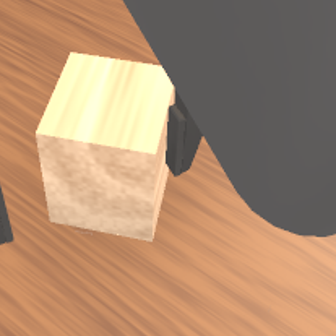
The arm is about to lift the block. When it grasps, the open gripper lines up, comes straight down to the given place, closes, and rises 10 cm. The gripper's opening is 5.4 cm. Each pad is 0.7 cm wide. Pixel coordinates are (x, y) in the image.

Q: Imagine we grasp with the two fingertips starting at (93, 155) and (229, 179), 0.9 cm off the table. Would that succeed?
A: No
